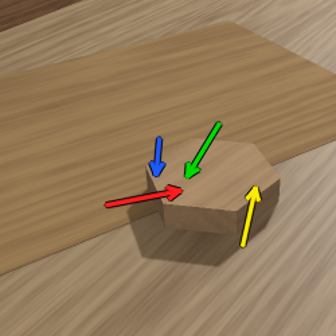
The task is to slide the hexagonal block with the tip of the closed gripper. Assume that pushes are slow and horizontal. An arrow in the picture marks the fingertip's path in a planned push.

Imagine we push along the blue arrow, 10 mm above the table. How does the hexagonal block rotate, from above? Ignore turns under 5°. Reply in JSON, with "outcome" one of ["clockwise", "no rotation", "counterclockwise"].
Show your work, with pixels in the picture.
The push goes from (159, 139) to (156, 174).
In the picture, it goes mostly down.
The center of mass is at (211, 183).
The push's line passes left of the center of mass.
Pushing down, left of the center of mass, turns it counterclockwise.
Answer: {"outcome": "counterclockwise"}
